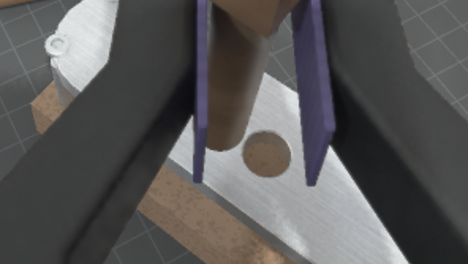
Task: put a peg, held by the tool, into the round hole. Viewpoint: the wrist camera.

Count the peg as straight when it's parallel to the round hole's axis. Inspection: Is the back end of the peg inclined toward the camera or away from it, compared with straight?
The back end is inclined 3° toward the camera.

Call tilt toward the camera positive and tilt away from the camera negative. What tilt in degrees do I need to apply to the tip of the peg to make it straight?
+3°

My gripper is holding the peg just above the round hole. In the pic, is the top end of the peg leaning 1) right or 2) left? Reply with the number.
1

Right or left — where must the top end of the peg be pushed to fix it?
It must be pushed to the left.

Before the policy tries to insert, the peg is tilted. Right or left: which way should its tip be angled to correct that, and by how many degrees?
Right, 2 degrees

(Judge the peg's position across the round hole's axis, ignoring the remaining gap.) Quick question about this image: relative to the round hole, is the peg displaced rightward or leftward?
It's displaced leftward.

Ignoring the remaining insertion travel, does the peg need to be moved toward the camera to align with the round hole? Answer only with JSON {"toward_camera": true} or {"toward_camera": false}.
{"toward_camera": false}
